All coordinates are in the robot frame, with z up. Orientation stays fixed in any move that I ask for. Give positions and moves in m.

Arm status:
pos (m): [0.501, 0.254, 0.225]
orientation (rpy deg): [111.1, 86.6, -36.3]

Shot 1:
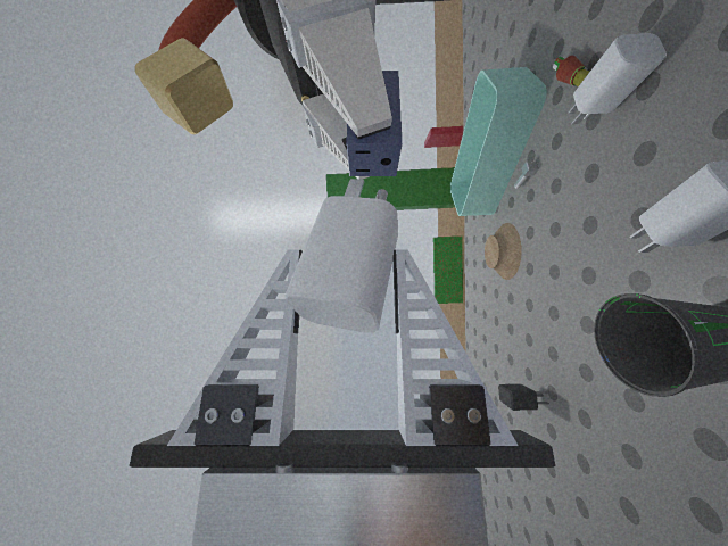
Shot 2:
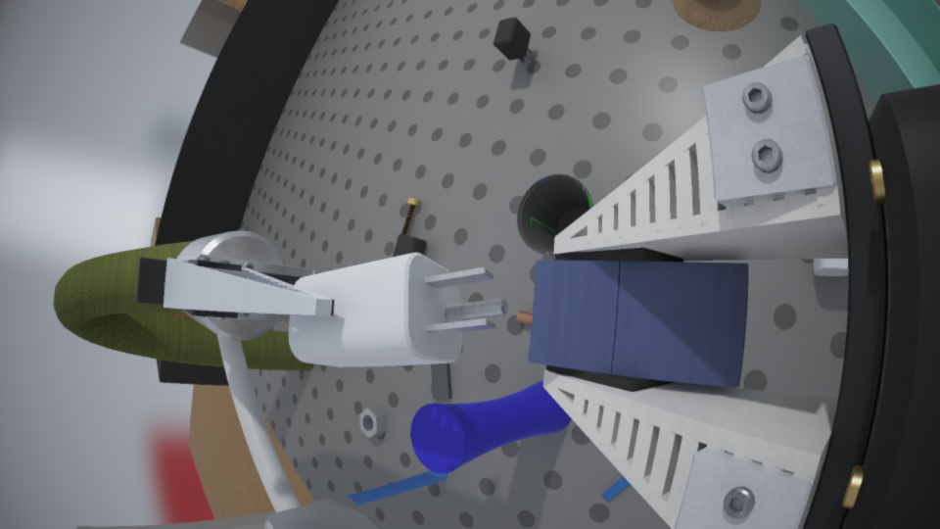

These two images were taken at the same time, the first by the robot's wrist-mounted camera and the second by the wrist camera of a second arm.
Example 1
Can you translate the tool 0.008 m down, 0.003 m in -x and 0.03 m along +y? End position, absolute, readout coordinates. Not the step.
[0.498, 0.284, 0.217]
